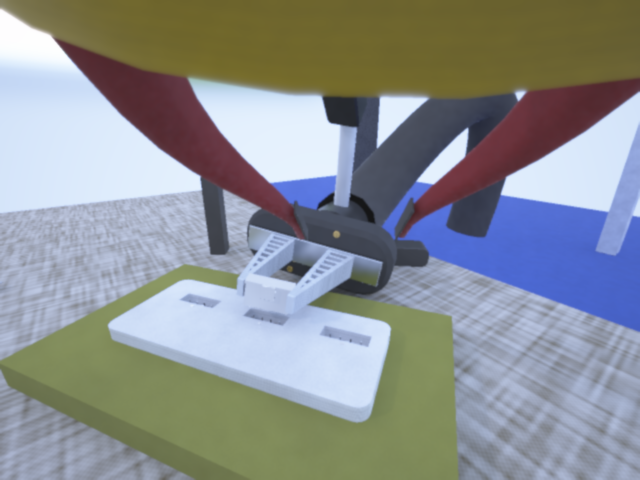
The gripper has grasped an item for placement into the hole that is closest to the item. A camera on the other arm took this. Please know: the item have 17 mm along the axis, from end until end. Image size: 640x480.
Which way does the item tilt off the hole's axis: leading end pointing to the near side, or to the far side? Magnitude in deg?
Far side, 4 degrees
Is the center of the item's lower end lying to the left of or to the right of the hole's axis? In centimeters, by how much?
Right, 0.10 cm
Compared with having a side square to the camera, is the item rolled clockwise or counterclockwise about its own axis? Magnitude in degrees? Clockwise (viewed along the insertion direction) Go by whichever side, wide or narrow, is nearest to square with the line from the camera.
Clockwise, 9 degrees
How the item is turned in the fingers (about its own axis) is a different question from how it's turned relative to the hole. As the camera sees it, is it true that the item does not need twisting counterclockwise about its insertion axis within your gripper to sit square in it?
Yes
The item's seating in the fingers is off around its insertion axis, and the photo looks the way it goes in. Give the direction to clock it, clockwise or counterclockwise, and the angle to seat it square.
clockwise, 15°
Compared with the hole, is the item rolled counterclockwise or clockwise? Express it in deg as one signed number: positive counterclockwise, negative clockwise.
17
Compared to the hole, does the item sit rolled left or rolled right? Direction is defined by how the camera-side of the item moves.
Right
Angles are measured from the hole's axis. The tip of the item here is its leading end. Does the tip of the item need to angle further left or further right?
Further right
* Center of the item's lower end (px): [267, 306]
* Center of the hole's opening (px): [266, 316]
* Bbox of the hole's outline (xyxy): [242, 307, 289, 325]
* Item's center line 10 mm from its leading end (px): [269, 292]
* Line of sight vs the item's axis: 54 degrees
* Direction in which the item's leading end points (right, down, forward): [-0.20, 0.91, 0.37]
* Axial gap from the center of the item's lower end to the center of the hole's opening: 0.74 cm
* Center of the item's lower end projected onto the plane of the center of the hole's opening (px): [267, 316]
